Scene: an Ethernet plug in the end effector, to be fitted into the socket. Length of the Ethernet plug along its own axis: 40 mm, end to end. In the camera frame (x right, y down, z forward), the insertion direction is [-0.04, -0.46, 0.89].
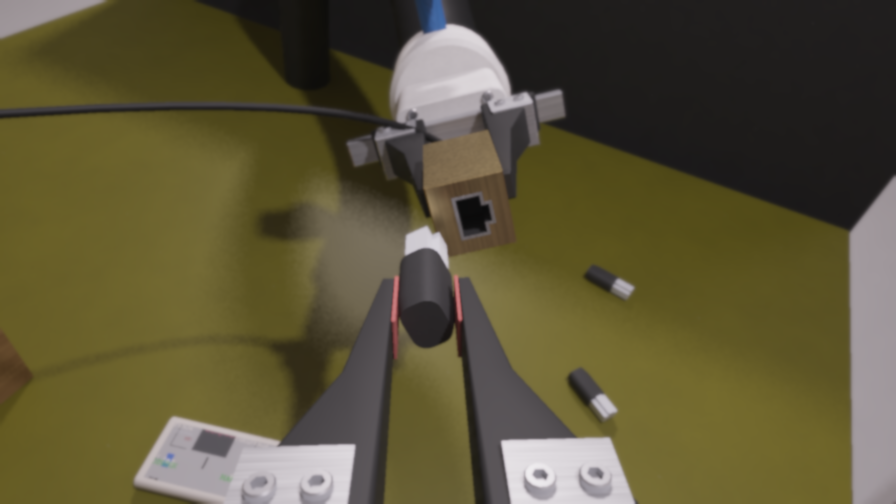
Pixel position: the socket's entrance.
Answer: (471, 216)

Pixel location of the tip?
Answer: (425, 246)

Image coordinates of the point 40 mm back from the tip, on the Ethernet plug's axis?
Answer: (426, 324)

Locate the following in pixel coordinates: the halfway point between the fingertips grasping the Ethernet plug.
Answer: (426, 293)

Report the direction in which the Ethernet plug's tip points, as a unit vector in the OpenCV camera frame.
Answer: [-0.04, -0.46, 0.89]

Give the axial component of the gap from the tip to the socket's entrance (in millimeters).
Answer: 6.3 mm

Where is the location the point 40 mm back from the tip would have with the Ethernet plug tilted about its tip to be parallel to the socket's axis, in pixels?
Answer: (426, 324)

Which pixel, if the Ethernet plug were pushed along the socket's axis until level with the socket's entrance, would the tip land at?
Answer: (425, 236)

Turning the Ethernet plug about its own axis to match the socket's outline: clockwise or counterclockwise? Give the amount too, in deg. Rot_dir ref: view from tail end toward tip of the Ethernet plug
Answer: clockwise, 13°

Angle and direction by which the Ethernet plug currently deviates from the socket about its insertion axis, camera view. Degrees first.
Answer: 13° counterclockwise

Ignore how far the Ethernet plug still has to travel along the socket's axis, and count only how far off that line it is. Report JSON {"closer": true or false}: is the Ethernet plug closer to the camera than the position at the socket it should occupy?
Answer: {"closer": false}

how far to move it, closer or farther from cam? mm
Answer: closer, 5.3 mm

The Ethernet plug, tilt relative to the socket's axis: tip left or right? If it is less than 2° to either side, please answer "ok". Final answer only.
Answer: ok

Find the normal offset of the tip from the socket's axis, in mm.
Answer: 15.2 mm
